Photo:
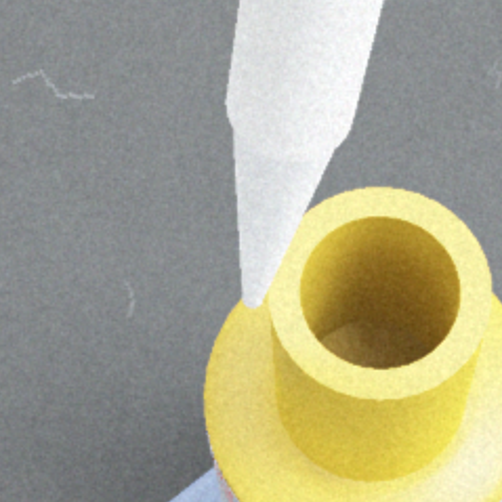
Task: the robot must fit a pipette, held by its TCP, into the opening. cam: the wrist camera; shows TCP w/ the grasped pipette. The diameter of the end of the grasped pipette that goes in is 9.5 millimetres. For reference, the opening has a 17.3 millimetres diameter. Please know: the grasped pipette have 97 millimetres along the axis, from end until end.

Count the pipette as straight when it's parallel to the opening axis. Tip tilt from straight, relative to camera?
7° toward the camera.
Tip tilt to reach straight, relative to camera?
7° away from the camera.
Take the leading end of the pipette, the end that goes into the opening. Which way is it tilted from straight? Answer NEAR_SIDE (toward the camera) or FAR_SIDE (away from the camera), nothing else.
NEAR_SIDE
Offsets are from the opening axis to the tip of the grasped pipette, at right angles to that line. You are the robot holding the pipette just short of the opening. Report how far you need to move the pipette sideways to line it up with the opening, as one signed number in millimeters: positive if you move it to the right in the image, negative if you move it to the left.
+13.2 mm
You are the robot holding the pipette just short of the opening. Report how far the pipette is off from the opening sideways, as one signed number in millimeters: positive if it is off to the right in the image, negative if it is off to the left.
-13.2 mm
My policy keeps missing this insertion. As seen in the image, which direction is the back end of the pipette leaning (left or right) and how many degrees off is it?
Right, 6 degrees
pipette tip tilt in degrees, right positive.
-6
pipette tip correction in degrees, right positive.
6
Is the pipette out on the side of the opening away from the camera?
No
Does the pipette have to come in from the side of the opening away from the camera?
No
